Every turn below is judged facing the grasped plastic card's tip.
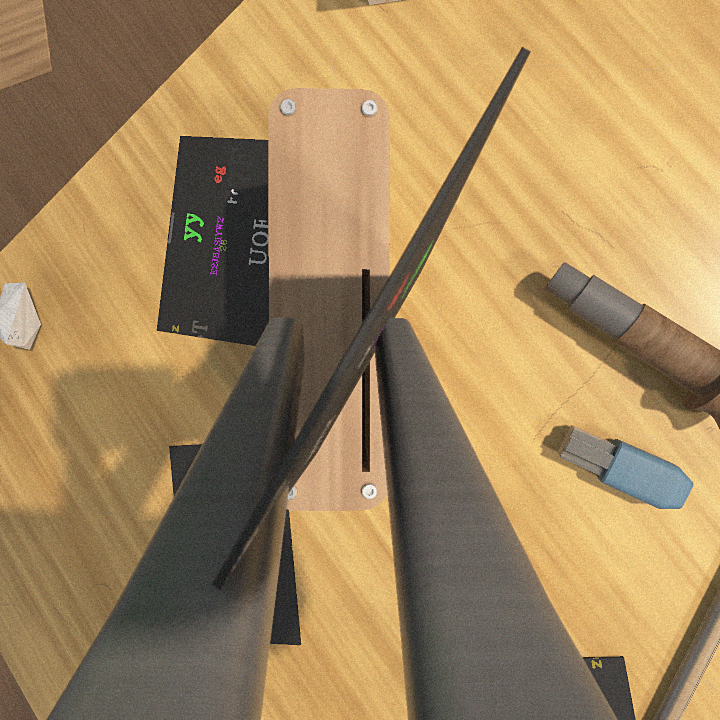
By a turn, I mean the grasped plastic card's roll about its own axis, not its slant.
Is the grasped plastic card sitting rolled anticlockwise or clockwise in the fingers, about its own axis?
anticlockwise

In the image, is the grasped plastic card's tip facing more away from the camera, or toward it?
away

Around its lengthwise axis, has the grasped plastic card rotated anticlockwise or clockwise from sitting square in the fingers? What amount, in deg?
30° anticlockwise
